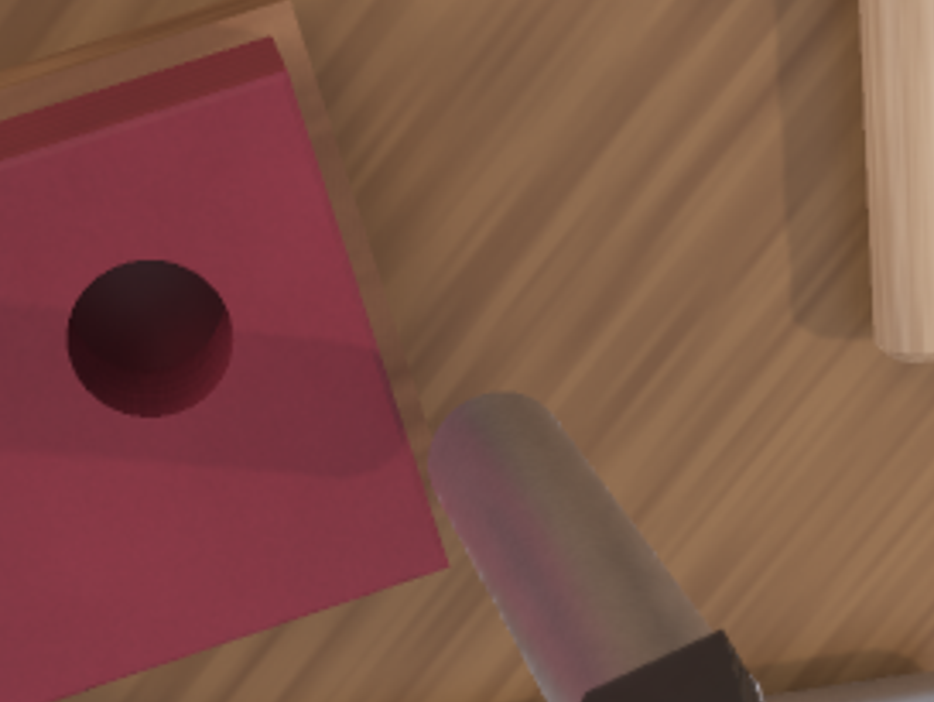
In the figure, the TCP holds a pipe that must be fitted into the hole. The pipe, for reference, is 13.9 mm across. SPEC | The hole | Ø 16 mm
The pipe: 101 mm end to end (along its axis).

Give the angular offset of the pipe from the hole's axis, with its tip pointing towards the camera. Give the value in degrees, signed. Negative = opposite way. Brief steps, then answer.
If it were straight, the pipe would be seen about 22° from end-on
It's seen about 23° from end-on
Its back end leans 23 - 22 = 1° away from the camera, so its tip points towards the camera
So: 1
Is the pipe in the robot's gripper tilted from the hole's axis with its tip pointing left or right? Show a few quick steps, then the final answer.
Tip at (498, 459)
30 mm back along its center line: (572, 576)
If it were straight, that would be at (555, 575)
The difference has a component of 15.9 px right
At about 11.67 px/mm, that's 15.9 / 11.67 = 1.4 mm
Its back end leans asin(1.4 / 30) = 3° that way, so its tip points left
So: Left
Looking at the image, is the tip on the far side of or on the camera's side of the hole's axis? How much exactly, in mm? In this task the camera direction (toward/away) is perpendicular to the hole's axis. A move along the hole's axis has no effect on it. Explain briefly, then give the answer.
Tip at (498, 459), hole at (150, 339)
Gap along the axis ≈ 10.6 mm
Pushed straight in, it lands at (480, 424)
Its miss has a component of 176.6 px away from the camera
Scale that way ≈ 9.56 px/mm
Offset = 176.6 / 9.56 = 18.5 mm
So: Far side, 18.5 mm
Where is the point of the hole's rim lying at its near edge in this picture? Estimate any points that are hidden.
(125, 263)
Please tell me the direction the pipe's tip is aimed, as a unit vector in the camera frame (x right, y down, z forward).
[-0.24, -0.33, 0.91]
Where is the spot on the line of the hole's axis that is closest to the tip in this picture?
(153, 371)
